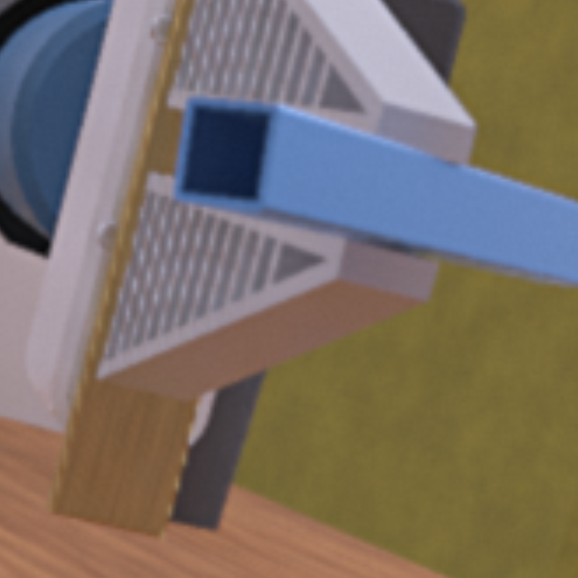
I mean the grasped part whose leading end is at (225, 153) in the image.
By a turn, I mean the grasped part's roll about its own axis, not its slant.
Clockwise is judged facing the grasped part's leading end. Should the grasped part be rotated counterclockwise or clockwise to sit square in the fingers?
Clockwise
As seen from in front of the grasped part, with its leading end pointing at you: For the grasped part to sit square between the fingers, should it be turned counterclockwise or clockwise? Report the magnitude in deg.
7 degrees clockwise
